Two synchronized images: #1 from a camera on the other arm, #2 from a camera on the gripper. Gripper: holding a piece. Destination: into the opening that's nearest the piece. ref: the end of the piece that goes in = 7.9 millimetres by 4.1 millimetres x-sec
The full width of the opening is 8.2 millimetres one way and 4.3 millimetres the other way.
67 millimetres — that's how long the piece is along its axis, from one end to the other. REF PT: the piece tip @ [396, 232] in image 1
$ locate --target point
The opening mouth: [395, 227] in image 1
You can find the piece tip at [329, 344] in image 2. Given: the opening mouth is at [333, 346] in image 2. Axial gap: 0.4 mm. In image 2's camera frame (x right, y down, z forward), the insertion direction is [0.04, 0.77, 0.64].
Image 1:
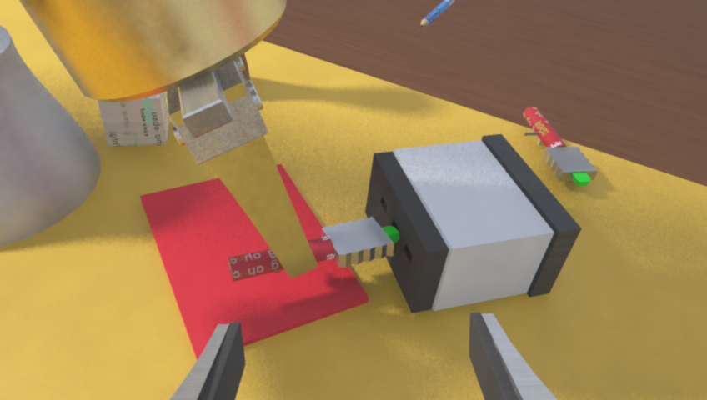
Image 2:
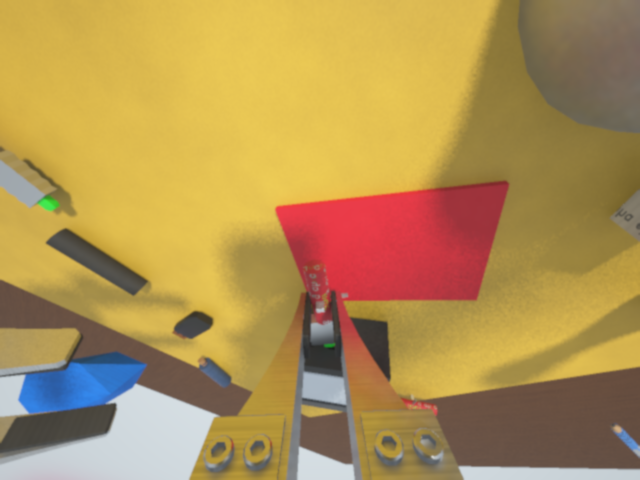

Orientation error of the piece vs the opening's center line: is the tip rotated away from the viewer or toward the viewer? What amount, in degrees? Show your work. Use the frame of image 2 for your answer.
If it were straight, the piece would be seen about 27° from end-on
It's seen about 28° from end-on
Its back end leans 28 - 27 = 1° away from the viewer, so its tip points toward the viewer
Answer: Toward, 1°
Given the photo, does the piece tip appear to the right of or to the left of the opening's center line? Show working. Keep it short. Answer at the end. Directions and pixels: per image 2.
Tip at [329, 344], opening at [333, 346]
Gap along the axis ≈ 0.4 mm
Pushed straight in, it lands at [329, 344]
Its miss has a component of 3.6 px to the left
Scale that way ≈ 1.66 px/mm
Offset = 3.6 / 1.66 = 2.2 mm
Answer: Left
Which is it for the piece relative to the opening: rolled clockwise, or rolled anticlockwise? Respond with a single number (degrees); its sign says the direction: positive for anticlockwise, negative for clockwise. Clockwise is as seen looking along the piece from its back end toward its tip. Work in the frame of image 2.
10
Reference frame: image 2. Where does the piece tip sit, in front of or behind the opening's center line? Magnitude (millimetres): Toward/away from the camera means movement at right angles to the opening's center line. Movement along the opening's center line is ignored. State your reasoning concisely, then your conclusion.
Image 2: tip at [329, 344], opening at [333, 346]
Image 1: tip at [396, 232], opening at [395, 227]
Let g be the gap along the axis, d the offset away from image 2's camera, and s the offset to the right in image 2
s ≈ -2.2 mm
In image 2 it looks 0.9 mm out along the axis: 0.45 g + 0.89 d + 0.01 s = 0.9
In image 1 it looks 0.0 mm out along the axis: 0.94 g + 0.21 d + 0.27 s = 0.0
Solving: g = 0.5 mm, d = 0.8 mm
Answer: Behind, 0.8 mm
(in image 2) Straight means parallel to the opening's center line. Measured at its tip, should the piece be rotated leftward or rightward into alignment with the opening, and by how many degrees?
Leftward, 5°
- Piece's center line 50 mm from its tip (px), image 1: [275, 259]
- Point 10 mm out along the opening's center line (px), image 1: [372, 230]
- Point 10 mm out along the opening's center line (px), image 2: [333, 337]
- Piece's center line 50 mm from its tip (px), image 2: [319, 291]
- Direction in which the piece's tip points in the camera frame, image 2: [0.12, 0.77, 0.62]
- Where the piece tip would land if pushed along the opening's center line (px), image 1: [397, 232]
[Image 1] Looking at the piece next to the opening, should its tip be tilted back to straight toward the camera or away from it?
Its tip should be tilted back toward the camera.
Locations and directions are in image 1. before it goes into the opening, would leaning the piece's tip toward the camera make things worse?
no
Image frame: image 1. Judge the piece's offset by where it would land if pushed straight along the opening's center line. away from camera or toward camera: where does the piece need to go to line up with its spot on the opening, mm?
away from camera, 1.2 mm
